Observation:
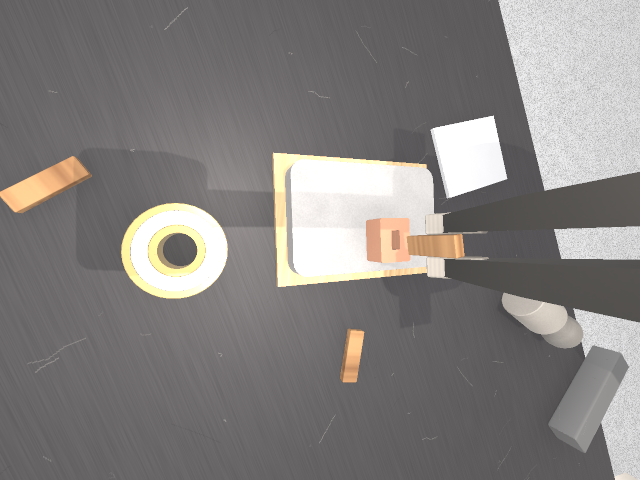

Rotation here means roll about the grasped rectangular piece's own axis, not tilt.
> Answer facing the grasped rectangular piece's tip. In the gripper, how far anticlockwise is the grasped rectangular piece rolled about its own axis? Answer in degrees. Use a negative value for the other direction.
-5.5
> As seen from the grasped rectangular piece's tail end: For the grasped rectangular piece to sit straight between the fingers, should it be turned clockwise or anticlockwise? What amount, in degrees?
5.5° clockwise
